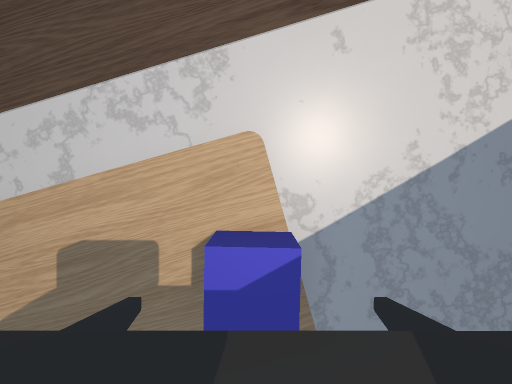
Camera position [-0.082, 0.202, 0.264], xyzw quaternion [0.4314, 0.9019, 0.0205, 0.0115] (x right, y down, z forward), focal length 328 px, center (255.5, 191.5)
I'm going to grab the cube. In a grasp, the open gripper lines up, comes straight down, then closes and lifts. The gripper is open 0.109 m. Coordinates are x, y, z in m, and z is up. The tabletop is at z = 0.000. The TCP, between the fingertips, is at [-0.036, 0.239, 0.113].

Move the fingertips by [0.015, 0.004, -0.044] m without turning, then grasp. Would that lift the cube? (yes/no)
no

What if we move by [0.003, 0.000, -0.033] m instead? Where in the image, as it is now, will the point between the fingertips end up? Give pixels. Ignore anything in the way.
[253, 285]
